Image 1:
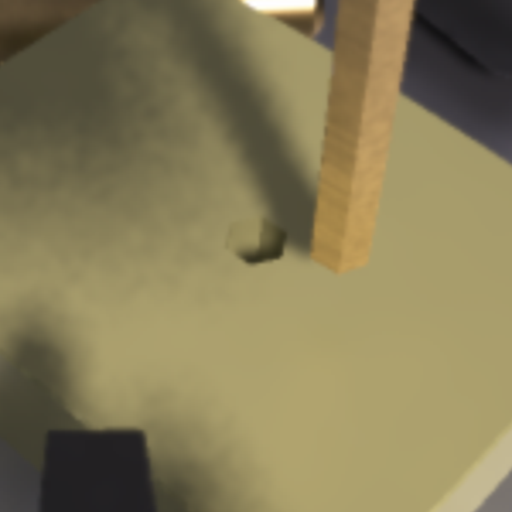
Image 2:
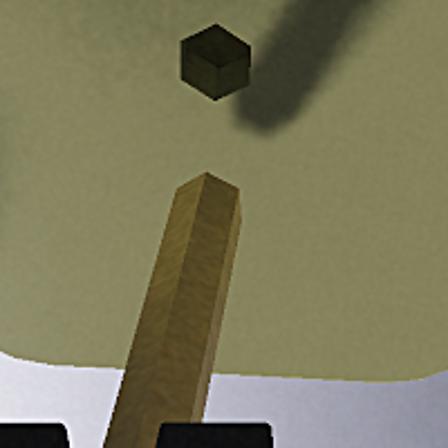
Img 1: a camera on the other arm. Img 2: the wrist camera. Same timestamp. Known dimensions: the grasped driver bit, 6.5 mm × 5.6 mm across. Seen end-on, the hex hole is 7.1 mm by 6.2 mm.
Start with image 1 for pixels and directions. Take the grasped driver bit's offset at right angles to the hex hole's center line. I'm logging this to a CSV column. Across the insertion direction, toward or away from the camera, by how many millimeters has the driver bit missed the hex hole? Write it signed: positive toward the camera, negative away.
5.6
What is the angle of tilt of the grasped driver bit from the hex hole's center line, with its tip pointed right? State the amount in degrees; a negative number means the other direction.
2
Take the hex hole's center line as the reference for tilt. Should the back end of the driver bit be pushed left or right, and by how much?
Right, 2°
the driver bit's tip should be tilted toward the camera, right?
yes
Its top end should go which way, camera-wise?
Away from the camera.
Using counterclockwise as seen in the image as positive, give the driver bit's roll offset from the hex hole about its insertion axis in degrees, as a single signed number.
6
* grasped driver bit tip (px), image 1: (339, 251)
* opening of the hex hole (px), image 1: (256, 240)
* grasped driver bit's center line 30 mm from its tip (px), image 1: (371, 25)
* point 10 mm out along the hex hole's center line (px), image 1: (263, 175)
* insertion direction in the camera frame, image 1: [0.01, 0.46, 0.89]
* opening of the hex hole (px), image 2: (215, 63)
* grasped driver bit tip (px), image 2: (209, 203)
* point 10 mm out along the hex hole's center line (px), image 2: (209, 108)
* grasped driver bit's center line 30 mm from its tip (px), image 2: (165, 387)
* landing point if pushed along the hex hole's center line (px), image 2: (213, 169)
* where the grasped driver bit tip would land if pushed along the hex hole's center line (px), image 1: (331, 293)
